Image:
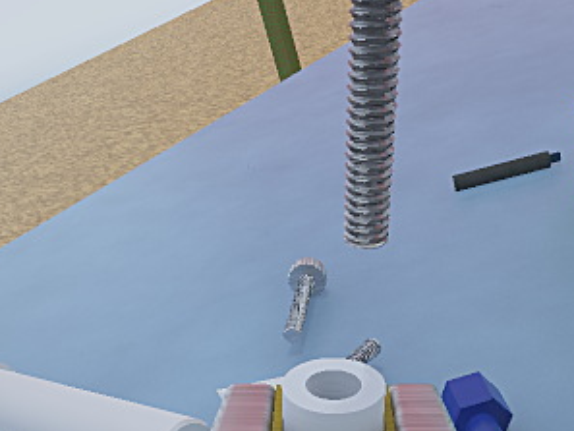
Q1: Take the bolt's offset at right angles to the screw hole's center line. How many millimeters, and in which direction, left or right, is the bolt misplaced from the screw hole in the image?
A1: 3.7 mm, right

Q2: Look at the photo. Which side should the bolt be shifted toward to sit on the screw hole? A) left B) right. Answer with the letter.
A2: A

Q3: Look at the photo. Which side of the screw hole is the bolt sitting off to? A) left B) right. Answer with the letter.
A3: B

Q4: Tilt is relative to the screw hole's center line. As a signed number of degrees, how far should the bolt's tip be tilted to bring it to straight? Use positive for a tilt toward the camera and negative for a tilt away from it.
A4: +3.6°

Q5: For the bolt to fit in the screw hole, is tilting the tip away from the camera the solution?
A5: No

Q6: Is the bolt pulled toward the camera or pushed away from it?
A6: pushed
